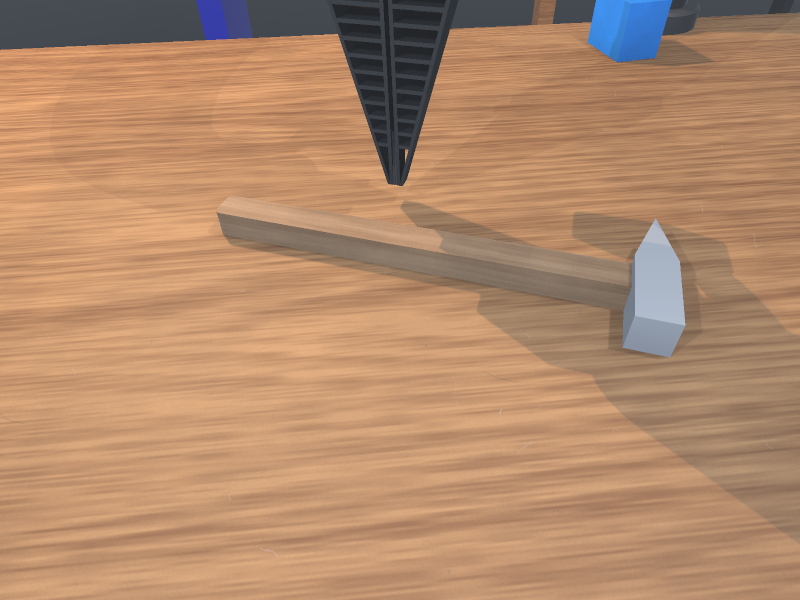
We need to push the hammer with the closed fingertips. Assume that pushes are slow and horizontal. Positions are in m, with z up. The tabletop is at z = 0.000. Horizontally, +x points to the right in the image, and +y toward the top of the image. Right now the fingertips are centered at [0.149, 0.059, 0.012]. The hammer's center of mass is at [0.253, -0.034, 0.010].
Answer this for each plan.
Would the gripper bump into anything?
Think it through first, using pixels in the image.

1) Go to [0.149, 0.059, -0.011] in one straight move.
Path of the gripper's tip: [397, 181] to [398, 213]
Height above the table: 0.012 m to -0.011 m
After 0.013 m, a finger hits the table at [396, 203].
Answer: Yes.
